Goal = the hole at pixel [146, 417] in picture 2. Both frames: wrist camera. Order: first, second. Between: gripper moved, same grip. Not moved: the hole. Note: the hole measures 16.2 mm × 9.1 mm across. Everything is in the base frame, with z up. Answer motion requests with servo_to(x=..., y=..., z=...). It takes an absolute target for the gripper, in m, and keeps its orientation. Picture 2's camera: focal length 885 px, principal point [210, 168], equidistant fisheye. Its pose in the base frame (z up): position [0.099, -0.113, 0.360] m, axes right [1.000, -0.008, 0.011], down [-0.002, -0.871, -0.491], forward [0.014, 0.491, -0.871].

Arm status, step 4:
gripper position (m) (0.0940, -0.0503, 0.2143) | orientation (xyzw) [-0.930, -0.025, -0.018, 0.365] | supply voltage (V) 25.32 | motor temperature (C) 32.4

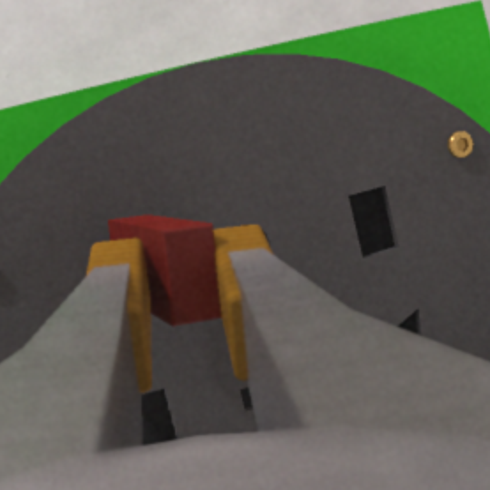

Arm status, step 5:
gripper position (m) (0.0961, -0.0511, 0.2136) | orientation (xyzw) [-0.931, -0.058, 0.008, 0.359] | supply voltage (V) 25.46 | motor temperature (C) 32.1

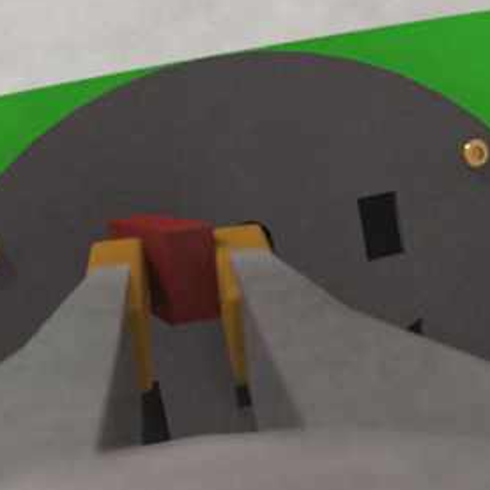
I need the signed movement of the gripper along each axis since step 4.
(0.0021, -0.0008, -0.0007)
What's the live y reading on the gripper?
-0.0511
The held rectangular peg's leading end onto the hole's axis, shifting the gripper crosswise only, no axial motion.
servo_to(x=0.0992, y=-0.0850, z=0.1934)
